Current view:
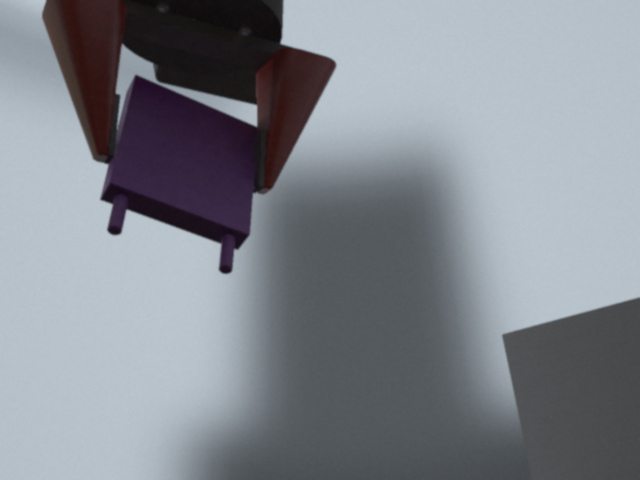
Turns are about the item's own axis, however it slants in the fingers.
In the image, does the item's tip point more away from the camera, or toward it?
toward
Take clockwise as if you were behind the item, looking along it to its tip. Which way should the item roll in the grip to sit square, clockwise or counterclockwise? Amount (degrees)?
clockwise, 5.0°
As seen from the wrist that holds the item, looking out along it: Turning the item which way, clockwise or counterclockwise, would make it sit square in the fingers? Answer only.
clockwise
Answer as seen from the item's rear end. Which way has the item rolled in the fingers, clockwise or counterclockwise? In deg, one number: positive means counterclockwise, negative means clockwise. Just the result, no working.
5.0
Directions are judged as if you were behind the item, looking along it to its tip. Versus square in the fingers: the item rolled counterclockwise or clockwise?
counterclockwise
